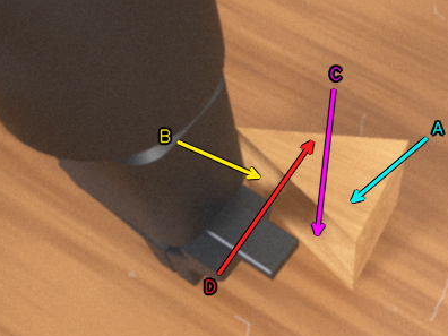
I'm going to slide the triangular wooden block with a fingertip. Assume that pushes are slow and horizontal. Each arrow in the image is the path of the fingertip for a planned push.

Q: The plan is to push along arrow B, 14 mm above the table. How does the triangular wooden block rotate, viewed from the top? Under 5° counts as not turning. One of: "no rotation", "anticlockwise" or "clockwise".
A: no rotation
